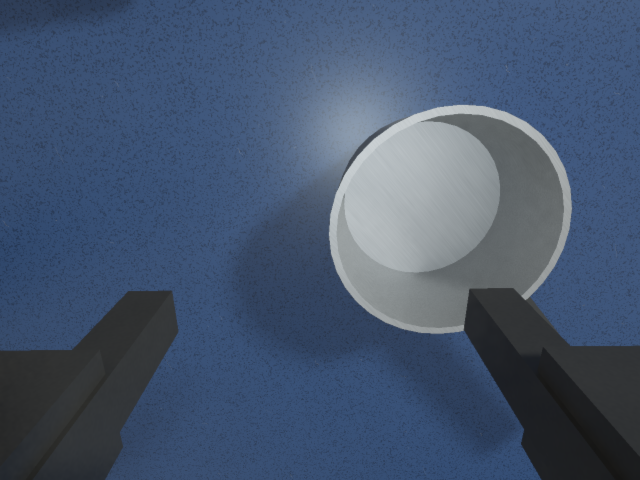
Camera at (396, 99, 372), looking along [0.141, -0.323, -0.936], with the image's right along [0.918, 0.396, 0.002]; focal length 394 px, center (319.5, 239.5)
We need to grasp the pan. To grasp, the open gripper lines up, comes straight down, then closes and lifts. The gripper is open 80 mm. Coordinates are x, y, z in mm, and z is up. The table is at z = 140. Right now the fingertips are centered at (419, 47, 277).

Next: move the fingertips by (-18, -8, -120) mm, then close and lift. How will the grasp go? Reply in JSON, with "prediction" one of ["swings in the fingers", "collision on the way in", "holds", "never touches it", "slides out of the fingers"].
{"prediction": "holds"}
